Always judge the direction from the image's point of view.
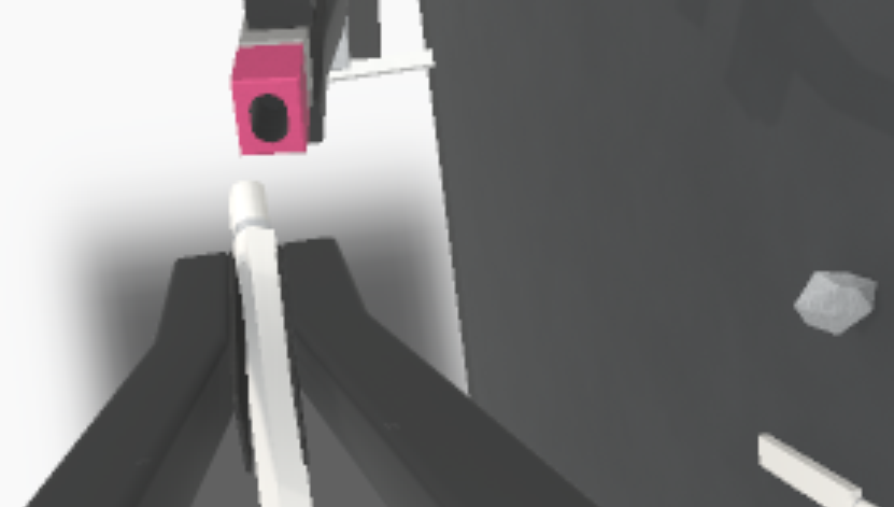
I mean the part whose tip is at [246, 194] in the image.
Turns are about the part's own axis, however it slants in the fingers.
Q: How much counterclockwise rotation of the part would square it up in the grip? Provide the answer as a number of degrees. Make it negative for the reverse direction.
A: +14
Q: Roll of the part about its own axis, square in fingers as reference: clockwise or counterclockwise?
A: clockwise
